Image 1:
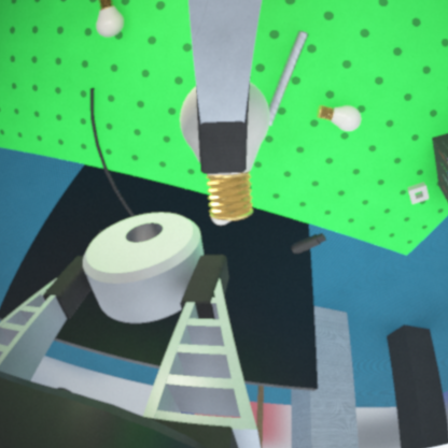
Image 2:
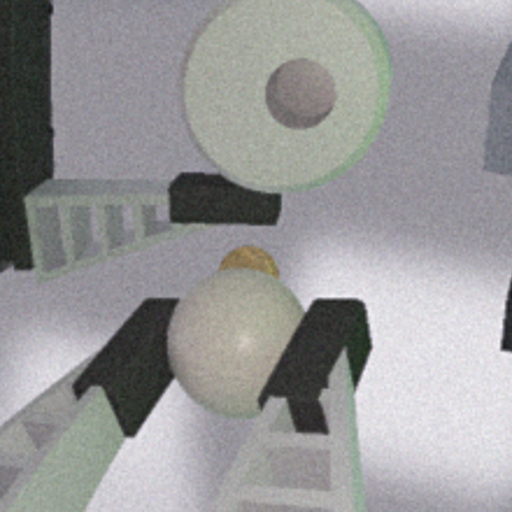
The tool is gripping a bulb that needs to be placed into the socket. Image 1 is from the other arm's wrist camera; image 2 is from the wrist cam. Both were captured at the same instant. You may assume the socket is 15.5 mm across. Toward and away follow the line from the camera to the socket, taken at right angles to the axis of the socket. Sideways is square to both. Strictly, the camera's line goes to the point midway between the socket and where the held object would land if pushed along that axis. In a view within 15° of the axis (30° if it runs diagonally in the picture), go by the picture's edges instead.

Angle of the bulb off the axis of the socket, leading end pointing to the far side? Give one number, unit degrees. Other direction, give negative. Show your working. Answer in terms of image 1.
Leading end at (231, 214)
10 mm back along its center line: (229, 183)
If it were straight, that would be at (229, 184)
The difference has a component of 1.8 px to the far side
At about 1.23 px/mm, that's 1.8 / 1.23 = 1.5 mm
Its rear end leans asin(1.5 / 10) = 9° that way, so its leading end points to the near side
Answer: -9
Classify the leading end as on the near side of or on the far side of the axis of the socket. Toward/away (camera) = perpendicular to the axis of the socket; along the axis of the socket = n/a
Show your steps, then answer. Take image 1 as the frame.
Image 1: leading end at (231, 214), socket at (144, 232)
Image 2: leading end at (248, 273), socket at (300, 94)
Let g be the gap along the axis, d the offset away from image 1's camera, and s the offset to the right in image 1
s ≈ 31.5 mm
In image 1 it looks -1.6 mm out along the axis: 0.9 g + 0.43 d - 0.06 s = -1.6
In image 2 it looks 36.1 mm out along the axis: 0.23 g - 0.84 d + 0.49 s = 36.1
Solving: g = 10.7 mm, d = -21.7 mm
Answer: near side
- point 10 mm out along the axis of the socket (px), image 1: (138, 208)
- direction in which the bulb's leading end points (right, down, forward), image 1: [0.02, 0.89, 0.46]
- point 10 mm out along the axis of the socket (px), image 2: (292, 102)
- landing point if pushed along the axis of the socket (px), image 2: (258, 253)
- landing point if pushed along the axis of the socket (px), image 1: (234, 243)
